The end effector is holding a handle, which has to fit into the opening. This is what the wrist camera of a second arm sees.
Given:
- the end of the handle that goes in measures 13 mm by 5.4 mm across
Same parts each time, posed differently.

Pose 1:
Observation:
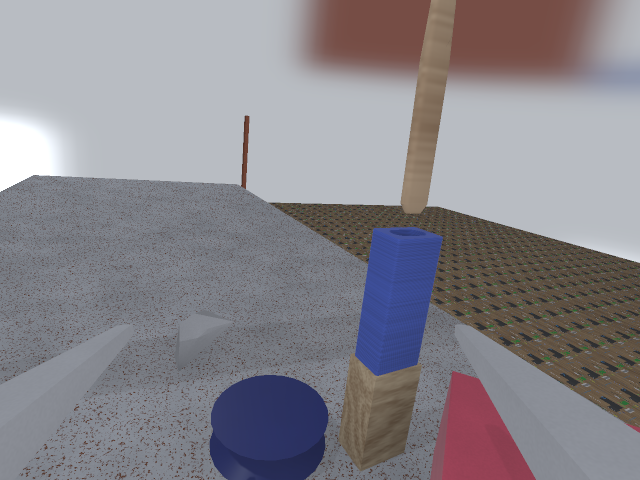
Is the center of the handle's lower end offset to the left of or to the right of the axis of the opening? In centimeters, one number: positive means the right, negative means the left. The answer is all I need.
0.0

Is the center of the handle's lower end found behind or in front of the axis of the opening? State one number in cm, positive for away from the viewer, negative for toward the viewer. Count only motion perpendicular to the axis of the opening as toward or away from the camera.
+0.2

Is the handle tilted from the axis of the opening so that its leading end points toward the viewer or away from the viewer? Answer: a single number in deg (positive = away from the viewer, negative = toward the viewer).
+1
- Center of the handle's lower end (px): (412, 212)
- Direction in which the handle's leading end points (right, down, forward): [-0.07, 0.96, 0.27]

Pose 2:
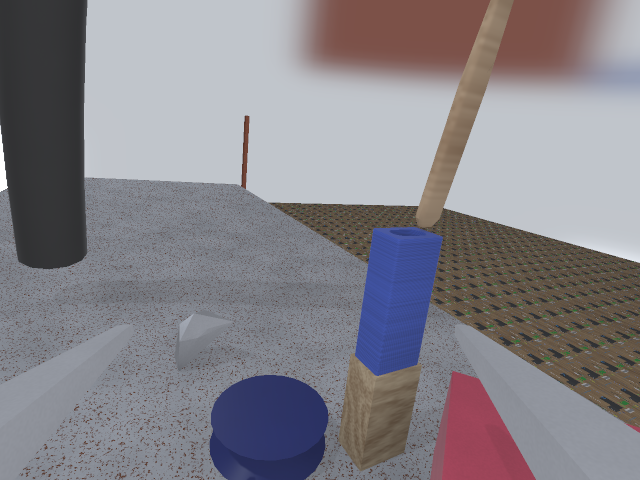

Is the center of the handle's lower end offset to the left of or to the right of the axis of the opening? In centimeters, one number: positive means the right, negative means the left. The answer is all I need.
+0.7

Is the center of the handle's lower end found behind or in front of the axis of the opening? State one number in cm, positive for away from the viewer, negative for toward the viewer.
+1.1

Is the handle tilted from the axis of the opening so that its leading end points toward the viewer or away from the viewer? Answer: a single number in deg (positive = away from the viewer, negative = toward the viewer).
+8
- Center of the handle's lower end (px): (424, 225)
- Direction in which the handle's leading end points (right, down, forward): [-0.19, 0.89, 0.42]

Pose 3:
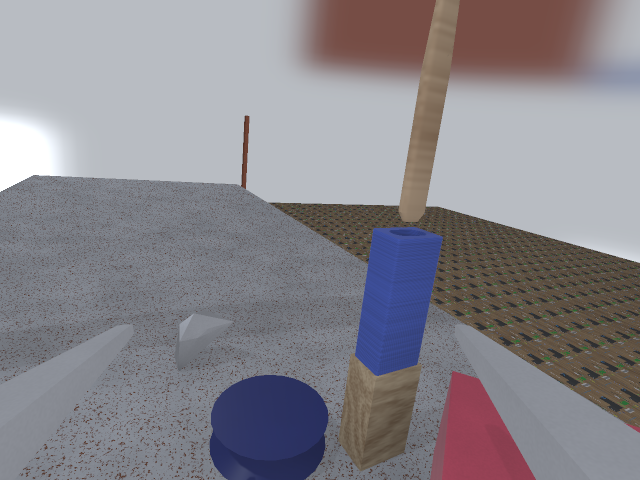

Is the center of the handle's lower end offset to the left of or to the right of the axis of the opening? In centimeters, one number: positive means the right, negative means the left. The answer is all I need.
0.0

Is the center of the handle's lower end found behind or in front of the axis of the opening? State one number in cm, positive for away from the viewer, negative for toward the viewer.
0.0

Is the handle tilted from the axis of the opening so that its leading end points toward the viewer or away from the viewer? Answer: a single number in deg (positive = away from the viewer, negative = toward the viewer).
0
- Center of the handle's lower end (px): (409, 221)
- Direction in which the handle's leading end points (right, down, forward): [-0.10, 0.96, 0.26]

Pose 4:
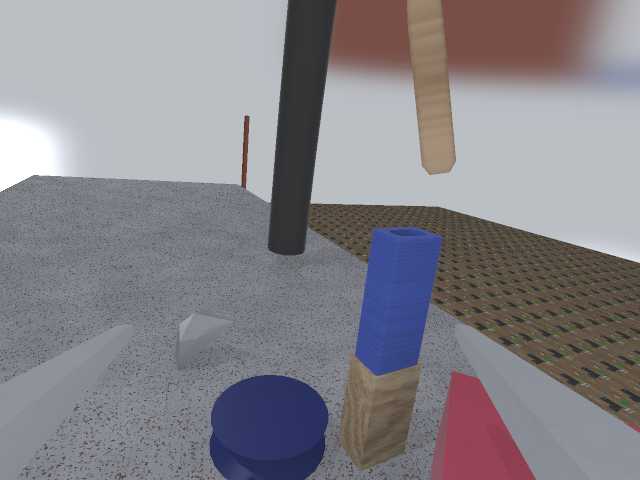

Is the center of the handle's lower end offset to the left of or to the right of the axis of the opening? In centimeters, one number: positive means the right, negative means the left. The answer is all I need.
+0.8

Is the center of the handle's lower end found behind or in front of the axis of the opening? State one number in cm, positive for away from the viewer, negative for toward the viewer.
-0.4

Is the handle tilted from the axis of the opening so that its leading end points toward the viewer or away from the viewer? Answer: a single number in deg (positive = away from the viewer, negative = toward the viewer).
-6
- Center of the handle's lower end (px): (439, 173)
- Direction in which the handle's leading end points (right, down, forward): [0.13, 0.99, 0.09]

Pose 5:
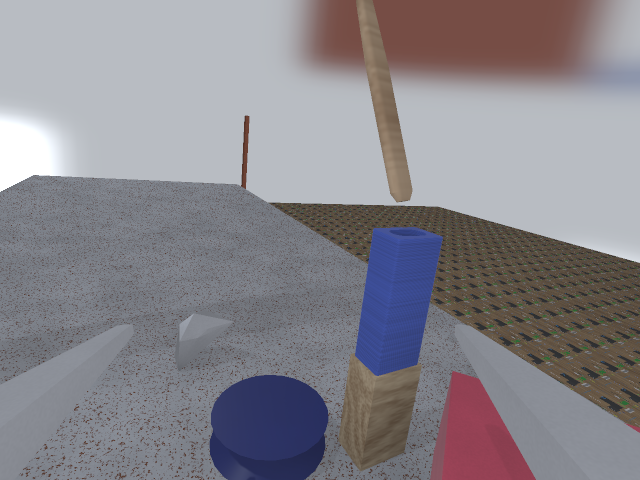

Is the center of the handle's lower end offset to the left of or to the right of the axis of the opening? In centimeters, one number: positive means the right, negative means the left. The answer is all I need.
-0.4

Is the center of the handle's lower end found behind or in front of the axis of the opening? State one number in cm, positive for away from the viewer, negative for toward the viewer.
+0.3

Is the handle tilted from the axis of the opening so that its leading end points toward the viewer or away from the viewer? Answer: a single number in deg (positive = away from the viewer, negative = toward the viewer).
-10
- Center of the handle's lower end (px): (403, 201)
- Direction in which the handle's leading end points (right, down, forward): [0.19, 0.98, 0.00]

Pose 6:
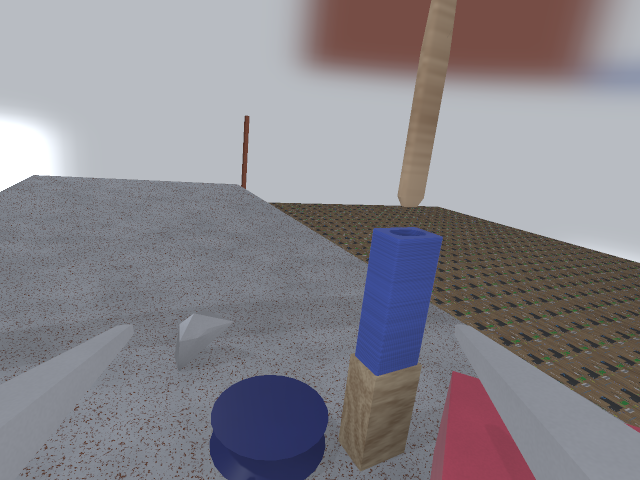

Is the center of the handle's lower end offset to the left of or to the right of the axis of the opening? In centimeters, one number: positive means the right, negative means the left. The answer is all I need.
-0.1

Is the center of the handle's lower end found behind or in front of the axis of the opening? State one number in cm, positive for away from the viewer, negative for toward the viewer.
0.0

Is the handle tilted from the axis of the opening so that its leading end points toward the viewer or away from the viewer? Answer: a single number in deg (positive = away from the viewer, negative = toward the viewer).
0
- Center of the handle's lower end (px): (409, 206)
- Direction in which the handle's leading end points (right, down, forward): [-0.10, 0.96, 0.26]

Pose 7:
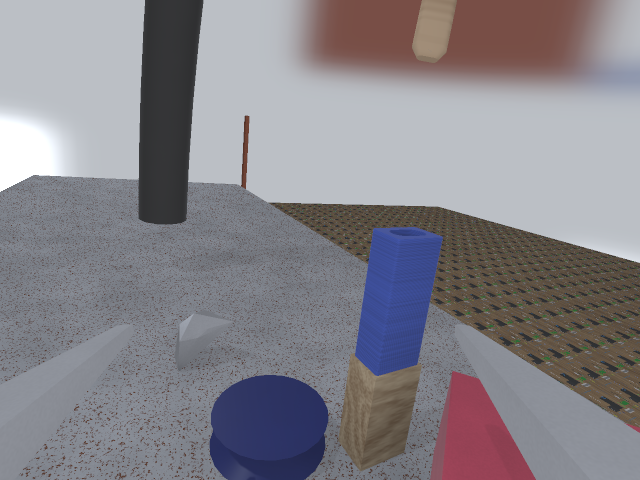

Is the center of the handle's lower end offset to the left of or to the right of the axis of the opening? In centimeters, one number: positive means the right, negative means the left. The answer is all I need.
-0.4

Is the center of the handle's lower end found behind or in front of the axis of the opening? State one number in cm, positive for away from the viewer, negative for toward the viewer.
-0.4

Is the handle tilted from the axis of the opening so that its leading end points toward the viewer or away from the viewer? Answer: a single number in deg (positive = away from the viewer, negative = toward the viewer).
-20
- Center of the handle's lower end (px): (427, 59)
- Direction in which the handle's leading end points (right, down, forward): [-0.22, 0.97, -0.07]

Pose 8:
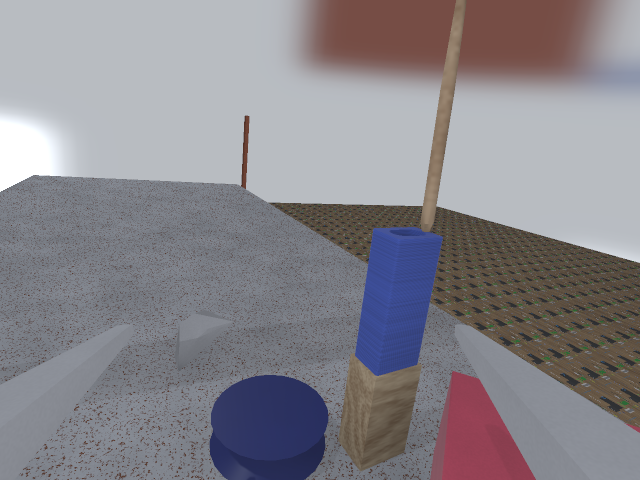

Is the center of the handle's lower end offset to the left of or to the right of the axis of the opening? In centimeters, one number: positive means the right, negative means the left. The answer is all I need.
+0.7

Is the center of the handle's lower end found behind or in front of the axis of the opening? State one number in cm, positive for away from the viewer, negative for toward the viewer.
+1.0

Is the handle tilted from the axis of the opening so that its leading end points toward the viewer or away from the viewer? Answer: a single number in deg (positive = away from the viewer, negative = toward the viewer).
-2
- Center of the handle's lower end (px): (425, 230)
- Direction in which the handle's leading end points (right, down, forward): [-0.08, 0.97, 0.23]
